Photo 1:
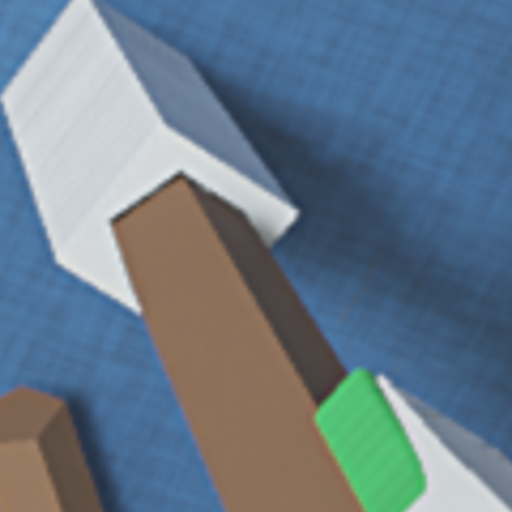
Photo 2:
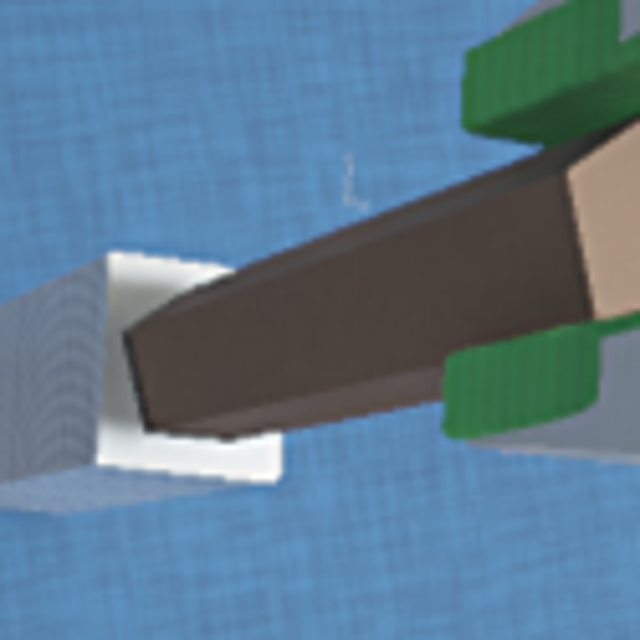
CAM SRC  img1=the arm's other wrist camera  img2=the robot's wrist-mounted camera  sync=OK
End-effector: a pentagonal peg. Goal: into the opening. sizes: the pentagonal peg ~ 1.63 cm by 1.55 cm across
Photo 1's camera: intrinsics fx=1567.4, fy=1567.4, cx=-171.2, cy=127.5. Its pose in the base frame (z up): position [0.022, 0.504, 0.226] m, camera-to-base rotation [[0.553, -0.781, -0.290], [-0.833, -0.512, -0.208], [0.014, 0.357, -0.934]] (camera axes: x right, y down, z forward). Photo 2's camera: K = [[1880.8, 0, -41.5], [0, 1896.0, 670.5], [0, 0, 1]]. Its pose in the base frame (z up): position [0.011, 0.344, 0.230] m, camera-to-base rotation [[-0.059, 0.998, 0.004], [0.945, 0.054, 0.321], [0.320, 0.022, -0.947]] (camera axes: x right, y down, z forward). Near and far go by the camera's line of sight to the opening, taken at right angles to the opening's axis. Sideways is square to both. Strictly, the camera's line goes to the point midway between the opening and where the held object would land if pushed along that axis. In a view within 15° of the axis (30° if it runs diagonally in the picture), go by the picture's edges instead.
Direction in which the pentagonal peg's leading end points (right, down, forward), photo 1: [-0.01, -0.35, 0.93]
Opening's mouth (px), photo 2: [195, 368]
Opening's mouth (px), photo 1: [177, 237]
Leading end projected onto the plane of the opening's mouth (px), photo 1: [176, 237]
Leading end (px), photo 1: [179, 243]
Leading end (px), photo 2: [203, 365]
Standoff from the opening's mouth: 0.0016 m
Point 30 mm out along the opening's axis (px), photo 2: [350, 323]
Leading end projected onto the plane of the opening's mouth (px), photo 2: [196, 368]
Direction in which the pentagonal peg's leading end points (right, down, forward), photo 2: [-0.32, -0.02, 0.95]

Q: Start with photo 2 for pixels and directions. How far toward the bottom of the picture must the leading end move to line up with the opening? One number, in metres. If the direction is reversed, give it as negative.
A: 0.0000
